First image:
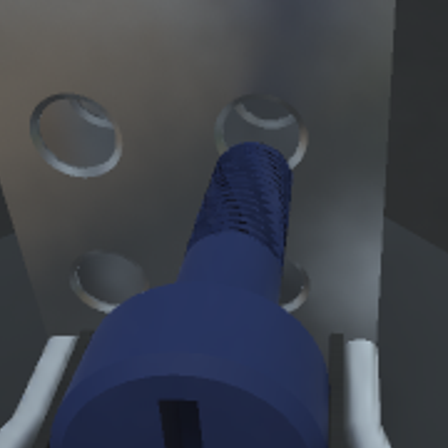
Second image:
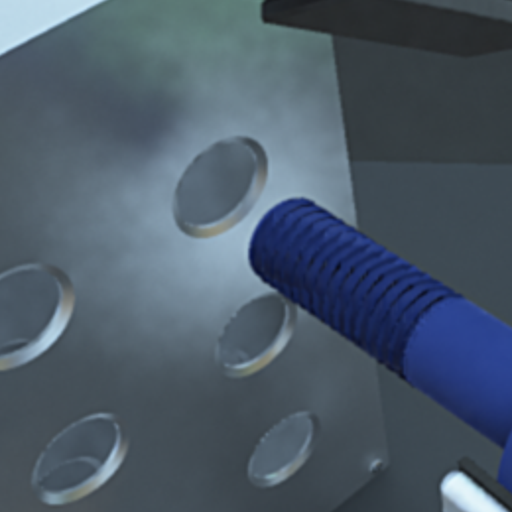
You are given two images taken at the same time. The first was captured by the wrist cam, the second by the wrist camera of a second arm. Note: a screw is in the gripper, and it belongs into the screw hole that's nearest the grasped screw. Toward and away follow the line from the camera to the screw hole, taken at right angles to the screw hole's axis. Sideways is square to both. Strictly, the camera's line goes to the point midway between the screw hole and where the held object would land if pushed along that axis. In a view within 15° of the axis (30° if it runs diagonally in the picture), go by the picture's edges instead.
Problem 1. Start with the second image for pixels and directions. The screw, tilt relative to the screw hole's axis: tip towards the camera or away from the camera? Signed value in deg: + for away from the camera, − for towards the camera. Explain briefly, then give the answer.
If it were straight, the screw would be seen about 54° from end-on
It's seen about 48° from end-on
Its tail end leans 54 - 48 = 6° towards the camera, so its tip points away from the camera
Answer: 6

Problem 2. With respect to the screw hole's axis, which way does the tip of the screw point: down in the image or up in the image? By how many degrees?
4° down

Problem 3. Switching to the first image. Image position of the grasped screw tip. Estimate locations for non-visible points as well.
[253, 177]

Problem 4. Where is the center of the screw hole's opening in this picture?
[260, 137]

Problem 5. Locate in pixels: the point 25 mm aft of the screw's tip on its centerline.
[243, 223]

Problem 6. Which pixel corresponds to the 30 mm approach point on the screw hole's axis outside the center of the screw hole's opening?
[249, 195]

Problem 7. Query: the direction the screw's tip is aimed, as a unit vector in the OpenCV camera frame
[0.03, -0.52, 0.86]

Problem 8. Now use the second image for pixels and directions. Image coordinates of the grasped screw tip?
[283, 238]

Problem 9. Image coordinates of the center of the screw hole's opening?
[221, 188]

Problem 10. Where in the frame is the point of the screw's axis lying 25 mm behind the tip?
[362, 291]

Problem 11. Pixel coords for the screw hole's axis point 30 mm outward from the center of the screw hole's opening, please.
[311, 259]

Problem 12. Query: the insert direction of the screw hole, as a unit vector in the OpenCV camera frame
[-0.72, -0.53, 0.45]

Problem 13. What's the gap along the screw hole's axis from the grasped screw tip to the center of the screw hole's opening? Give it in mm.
21.1 mm

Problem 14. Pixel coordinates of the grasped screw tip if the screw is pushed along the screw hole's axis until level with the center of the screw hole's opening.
[221, 188]

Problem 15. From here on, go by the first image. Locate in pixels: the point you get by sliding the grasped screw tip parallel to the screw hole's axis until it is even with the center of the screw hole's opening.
[260, 138]
